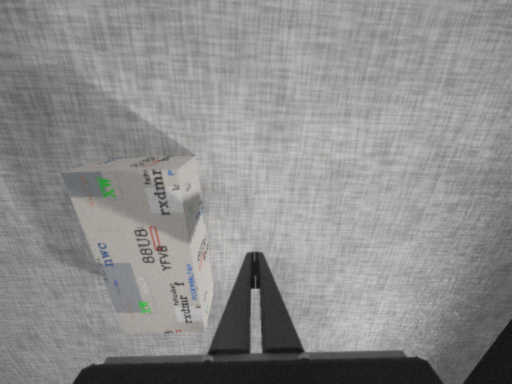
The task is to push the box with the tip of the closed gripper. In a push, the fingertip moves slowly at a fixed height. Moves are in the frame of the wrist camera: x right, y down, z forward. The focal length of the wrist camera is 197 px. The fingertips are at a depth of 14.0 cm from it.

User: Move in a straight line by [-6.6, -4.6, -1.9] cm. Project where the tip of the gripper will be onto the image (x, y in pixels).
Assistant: [147, 191]

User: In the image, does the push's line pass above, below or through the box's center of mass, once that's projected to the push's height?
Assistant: Above it

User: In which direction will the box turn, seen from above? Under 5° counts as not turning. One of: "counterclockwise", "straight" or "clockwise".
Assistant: counterclockwise
